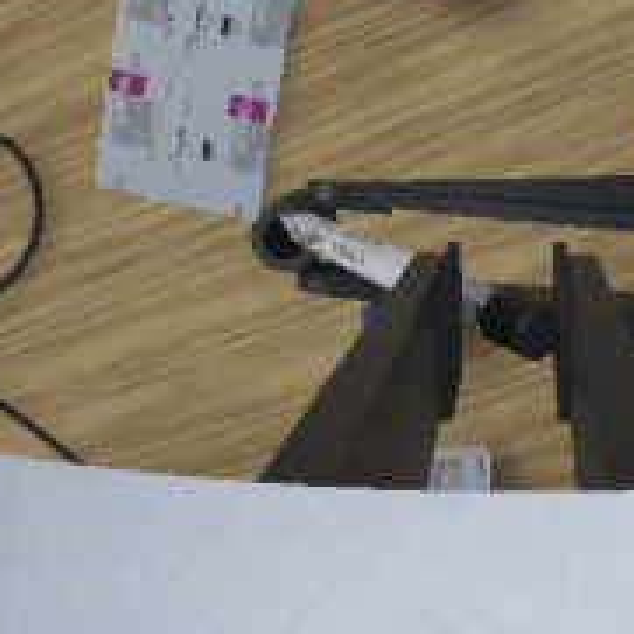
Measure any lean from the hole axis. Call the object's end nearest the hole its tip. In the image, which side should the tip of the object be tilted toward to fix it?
Right
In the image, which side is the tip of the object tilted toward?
Left
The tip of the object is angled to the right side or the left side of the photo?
It is angled to the left side.
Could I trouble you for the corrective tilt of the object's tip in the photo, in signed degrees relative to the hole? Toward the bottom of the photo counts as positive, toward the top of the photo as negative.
+3°
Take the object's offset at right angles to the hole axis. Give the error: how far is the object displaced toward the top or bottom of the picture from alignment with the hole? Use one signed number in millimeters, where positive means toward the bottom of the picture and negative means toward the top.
-6.1 mm
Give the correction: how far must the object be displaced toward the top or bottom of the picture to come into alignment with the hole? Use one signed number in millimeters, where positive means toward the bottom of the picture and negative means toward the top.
+6.1 mm
